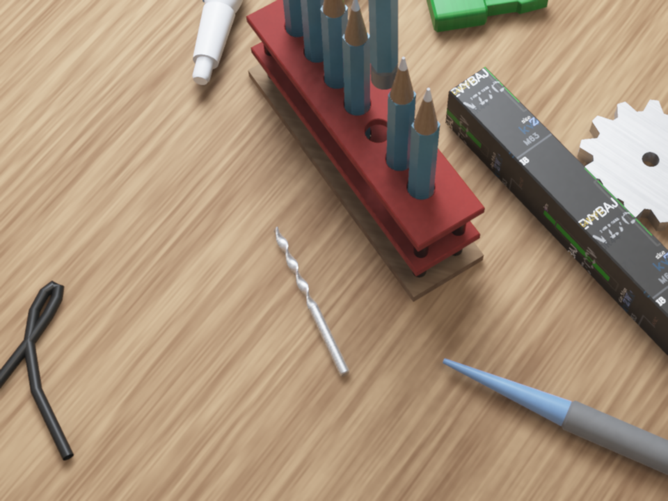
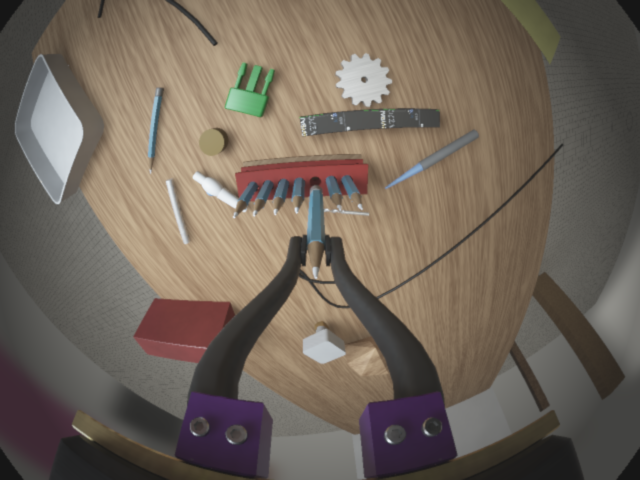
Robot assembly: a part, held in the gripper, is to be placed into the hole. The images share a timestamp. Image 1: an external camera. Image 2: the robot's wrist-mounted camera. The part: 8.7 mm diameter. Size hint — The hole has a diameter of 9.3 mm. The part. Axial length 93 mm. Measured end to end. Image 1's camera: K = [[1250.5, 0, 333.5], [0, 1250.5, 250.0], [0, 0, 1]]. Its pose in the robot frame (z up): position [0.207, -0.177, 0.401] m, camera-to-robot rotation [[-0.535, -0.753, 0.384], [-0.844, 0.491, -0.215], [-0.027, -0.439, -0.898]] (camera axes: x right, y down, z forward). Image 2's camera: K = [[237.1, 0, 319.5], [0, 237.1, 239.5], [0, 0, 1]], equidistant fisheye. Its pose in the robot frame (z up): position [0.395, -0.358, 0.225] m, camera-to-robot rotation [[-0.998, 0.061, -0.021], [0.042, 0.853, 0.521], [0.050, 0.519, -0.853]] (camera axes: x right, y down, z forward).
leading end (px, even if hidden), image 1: [384, 80]
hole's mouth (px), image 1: [378, 130]
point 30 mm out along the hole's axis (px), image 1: [378, 80]
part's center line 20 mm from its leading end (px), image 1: [383, 41]
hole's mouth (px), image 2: [315, 182]
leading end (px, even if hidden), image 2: [316, 190]
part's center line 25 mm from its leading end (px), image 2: [316, 204]
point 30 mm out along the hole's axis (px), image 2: [316, 194]
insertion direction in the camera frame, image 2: [-0.05, -0.52, 0.85]
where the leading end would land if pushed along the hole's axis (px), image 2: [315, 179]
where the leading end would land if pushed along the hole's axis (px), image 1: [383, 127]
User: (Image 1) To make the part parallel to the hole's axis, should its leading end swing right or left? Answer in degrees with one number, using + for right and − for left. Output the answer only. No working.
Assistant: -1.1
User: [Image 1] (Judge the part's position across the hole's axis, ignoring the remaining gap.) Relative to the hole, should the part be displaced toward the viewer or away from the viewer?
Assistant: Toward the viewer
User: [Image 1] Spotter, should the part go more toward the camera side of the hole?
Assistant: Yes
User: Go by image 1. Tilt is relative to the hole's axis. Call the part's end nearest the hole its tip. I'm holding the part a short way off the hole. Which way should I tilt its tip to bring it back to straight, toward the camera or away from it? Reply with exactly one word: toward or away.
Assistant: away
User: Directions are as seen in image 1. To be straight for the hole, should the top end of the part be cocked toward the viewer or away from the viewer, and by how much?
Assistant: Toward the viewer, 1.9°
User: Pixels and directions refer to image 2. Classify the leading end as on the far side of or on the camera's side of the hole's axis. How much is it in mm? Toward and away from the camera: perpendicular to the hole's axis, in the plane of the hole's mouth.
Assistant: 2.4 mm to the camera's side
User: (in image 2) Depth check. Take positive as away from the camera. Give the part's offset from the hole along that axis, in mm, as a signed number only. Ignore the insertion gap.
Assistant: -2.4
